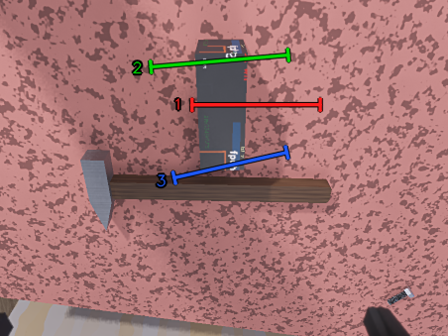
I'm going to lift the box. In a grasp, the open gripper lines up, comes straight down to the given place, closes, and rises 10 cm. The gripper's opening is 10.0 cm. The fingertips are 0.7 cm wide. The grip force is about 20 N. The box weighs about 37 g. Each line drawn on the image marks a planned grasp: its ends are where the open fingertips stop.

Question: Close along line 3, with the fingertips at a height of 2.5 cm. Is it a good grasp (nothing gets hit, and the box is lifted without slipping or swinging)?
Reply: No
